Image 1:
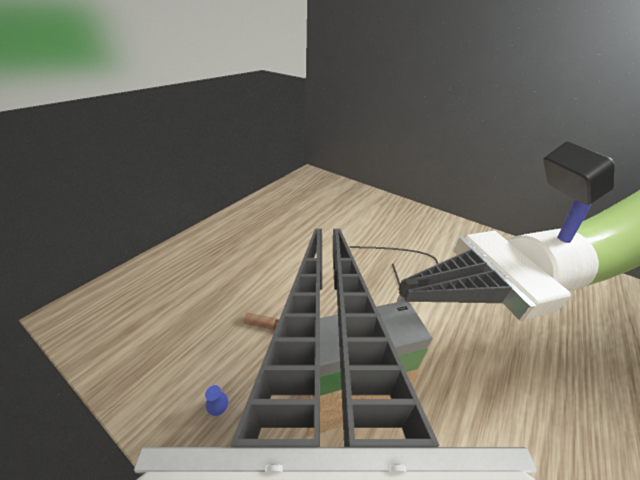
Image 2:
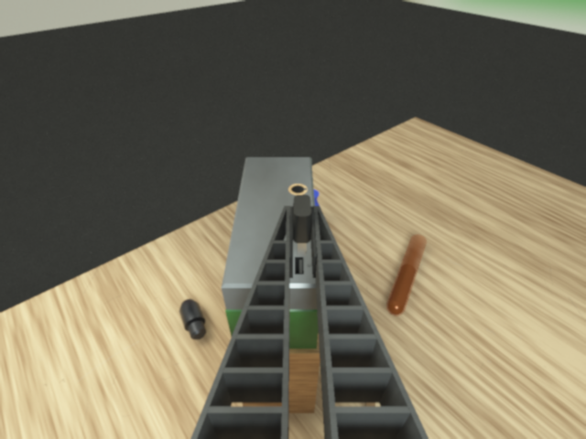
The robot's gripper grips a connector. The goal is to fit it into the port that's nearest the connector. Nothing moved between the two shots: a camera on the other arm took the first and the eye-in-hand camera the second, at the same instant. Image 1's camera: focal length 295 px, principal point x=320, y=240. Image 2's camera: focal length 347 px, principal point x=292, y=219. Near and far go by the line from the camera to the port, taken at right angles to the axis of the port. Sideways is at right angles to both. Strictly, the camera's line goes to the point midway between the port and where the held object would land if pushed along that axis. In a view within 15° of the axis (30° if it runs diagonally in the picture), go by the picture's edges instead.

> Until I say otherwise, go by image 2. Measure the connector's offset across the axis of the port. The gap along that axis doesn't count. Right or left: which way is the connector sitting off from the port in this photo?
right
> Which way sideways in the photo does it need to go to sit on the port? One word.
left
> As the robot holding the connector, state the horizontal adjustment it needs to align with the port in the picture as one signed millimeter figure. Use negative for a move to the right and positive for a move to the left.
+1 mm
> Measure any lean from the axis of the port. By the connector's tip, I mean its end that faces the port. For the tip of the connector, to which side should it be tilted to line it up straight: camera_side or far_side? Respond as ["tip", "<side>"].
["tip", "camera_side"]
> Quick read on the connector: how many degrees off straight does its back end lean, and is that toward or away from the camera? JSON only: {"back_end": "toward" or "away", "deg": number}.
{"back_end": "toward", "deg": 7}
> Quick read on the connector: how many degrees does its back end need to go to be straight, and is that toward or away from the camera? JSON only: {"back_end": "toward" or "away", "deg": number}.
{"back_end": "away", "deg": 7}
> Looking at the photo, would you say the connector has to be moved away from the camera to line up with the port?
No
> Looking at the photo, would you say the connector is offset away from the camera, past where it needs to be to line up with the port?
Yes
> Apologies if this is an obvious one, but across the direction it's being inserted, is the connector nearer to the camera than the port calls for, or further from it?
further
